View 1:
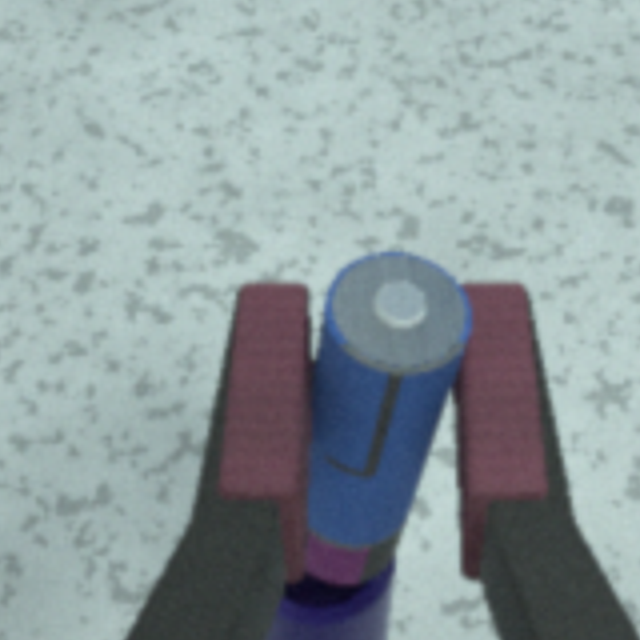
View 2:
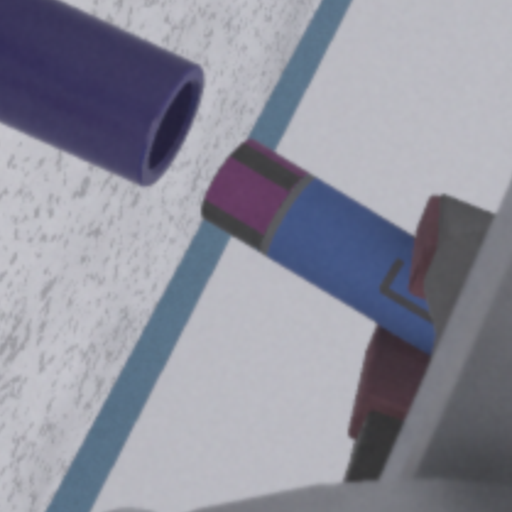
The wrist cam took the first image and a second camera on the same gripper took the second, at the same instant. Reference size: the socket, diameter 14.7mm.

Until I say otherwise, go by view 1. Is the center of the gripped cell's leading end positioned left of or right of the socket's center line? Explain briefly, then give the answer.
Tip at (342,533), socket at (319,557)
Gap along the axis ≈ 10.5 mm
Pushed straight in, it lands at (341,574)
Its miss has a component of 22.4 px right
Scale that way ≈ 7.53 px/mm
Offset = 22.4 / 7.53 = 3.0 mm
=> Right
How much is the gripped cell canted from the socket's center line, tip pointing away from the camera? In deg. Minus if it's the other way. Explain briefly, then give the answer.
Tip at (342,533)
50 mm back along its center line: (399,308)
If it were straight, that would be at (354,264)
The difference has a component of 39.8 px towards the camera
At about 7.62 px/mm, that's 39.8 / 7.62 = 5.2 mm
Its back end leans asin(5.2 / 50) = 6° that way, so its tip points away from the camera
=> 6
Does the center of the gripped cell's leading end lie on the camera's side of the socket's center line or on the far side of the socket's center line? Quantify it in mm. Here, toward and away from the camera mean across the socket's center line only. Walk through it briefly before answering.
View 1: tip at (342,533), socket at (319,557)
View 2: tip at (226,177), socket at (174,127)
Let g be the gap along the axis, d the offset away from view 1's camera, and s the offset to the right in view 1
s ≈ 3.0 mm
In view 1 it looks 3.1 mm out along the axis: 0.51 g + 0.86 d - 0.01 s = 3.1
In view 2 it looks 9.8 mm out along the axis: 0.97 g + 0.23 d + 0.07 s = 9.8
Solving: g = 10.5 mm, d = -2.6 mm
=> 2.6 mm to the camera's side
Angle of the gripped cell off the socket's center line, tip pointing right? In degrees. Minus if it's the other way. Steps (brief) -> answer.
Tip at (342,533)
50 mm back along its center line: (399,308)
If it were straight, that would be at (354,264)
The difference has a component of 45.2 px right
At about 10.33 px/mm, that's 45.2 / 10.33 = 4.4 mm
Its back end leans asin(4.4 / 50) = 5° that way, so its tip points left
=> -5
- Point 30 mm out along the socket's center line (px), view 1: (321,426)
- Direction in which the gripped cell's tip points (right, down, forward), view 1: [-0.13, 0.68, 0.72]
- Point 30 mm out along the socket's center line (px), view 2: (354,209)
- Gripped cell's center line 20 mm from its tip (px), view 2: (339,245)
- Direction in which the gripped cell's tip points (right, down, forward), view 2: [-0.86, -0.52, -0.01]
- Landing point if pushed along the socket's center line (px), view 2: (161,147)
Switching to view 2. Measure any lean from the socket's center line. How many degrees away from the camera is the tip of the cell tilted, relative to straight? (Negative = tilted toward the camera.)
4°
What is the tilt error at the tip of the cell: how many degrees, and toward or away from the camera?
4° away from the camera
